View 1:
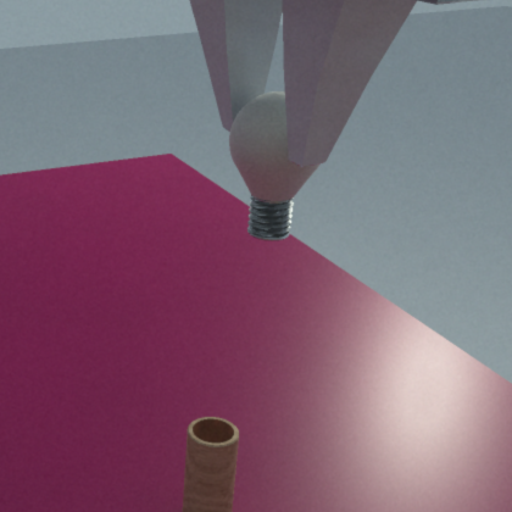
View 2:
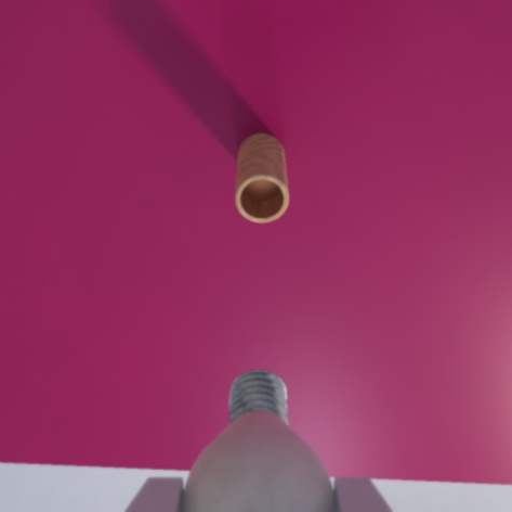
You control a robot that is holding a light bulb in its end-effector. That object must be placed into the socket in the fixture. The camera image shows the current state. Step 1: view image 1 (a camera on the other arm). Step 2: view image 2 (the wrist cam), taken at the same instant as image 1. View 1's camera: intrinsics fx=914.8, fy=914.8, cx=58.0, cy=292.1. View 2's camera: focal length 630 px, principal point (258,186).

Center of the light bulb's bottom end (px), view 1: (268,233)
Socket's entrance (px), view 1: (213,430)
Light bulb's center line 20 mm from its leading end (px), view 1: (275,165)
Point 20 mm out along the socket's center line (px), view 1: (217,375)
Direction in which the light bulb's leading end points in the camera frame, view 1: [0.01, 0.90, 0.45]
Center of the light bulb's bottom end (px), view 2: (257,389)
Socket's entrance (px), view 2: (262,199)
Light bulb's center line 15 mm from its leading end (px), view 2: (258,447)
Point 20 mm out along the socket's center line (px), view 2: (262,232)
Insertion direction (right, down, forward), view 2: [0.00, -0.42, 0.91]
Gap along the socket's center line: 64.8 mm
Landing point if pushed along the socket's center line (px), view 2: (257,236)
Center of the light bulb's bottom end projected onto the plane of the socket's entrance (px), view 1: (249,423)

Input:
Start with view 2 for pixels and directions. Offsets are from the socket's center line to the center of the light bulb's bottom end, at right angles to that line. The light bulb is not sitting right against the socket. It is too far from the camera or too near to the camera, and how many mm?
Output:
Too far from the camera, by 12.4 mm.

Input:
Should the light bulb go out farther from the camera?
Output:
No
